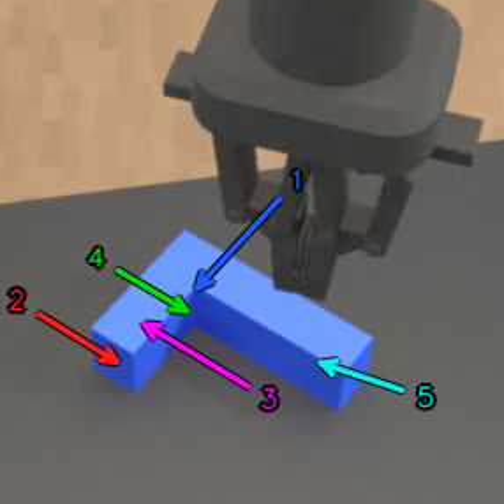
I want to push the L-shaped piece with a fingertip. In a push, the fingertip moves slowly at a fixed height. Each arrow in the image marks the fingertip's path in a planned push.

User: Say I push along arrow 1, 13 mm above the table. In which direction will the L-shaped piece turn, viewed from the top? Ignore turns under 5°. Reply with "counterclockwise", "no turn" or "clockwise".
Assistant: counterclockwise
